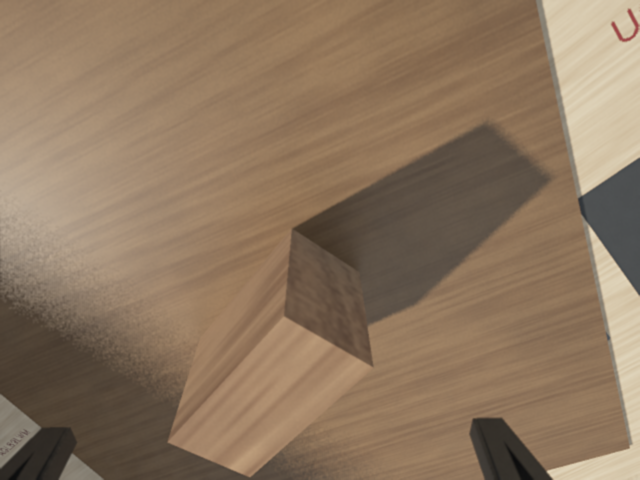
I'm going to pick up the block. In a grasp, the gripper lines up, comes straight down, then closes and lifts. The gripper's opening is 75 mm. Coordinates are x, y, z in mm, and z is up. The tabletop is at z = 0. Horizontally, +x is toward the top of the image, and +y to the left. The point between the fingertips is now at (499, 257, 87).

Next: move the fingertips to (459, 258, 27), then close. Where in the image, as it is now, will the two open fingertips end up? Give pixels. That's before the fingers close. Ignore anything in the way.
(183, 357) and (399, 352)

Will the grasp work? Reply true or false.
true
